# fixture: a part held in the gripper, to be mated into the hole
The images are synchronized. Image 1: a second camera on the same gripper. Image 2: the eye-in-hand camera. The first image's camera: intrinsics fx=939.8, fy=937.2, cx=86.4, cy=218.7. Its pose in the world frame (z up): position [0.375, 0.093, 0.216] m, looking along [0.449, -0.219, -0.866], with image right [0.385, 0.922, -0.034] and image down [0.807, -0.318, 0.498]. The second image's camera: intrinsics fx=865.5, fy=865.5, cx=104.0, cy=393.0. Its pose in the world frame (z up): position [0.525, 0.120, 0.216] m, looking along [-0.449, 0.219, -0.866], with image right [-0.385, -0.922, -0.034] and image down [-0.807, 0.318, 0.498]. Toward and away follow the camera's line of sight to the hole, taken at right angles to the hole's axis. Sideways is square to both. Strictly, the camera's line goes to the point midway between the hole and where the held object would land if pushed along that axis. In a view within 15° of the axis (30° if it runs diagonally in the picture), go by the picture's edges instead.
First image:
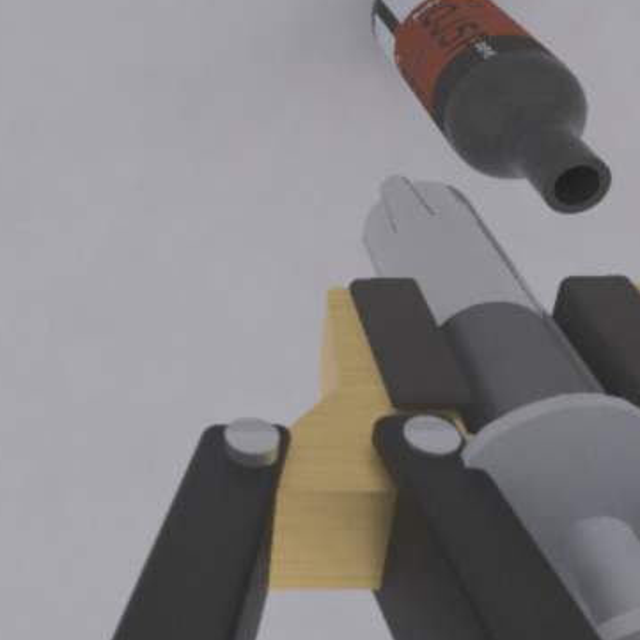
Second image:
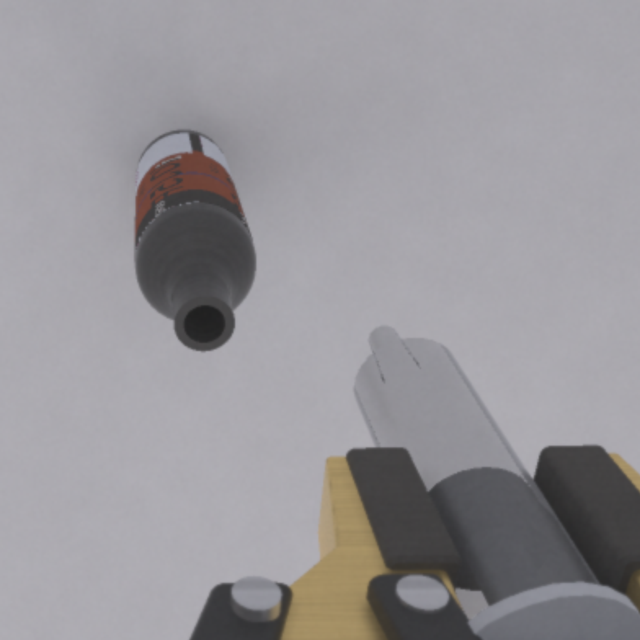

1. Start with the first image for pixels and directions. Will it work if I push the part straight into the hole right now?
Not yet. Swing the part's tail end 3° away from the camera, pivoting on its tip. Shift the part 21.4 mm right and 18.7 mm away from the camera. Then slide it straight in.
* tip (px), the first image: (394, 189)
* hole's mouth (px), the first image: (576, 185)
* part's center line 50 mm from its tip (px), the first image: (511, 395)
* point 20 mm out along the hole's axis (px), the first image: (639, 255)
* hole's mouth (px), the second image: (204, 324)
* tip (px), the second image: (382, 338)
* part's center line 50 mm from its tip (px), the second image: (495, 555)
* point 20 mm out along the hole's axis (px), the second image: (213, 383)
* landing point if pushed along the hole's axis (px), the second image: (378, 329)
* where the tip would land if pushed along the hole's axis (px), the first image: (389, 179)
